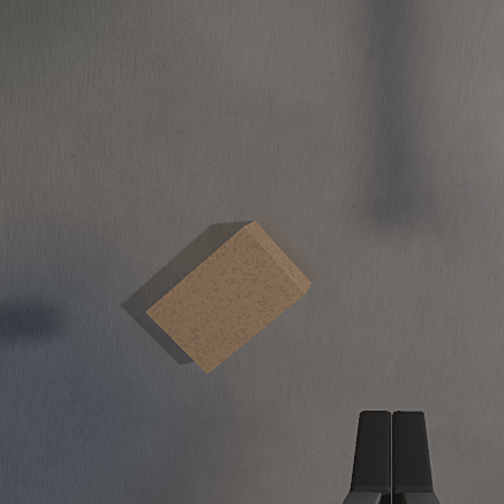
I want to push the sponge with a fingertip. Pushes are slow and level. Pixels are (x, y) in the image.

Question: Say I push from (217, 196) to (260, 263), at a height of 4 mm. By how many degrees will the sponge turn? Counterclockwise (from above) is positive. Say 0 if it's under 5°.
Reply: -30
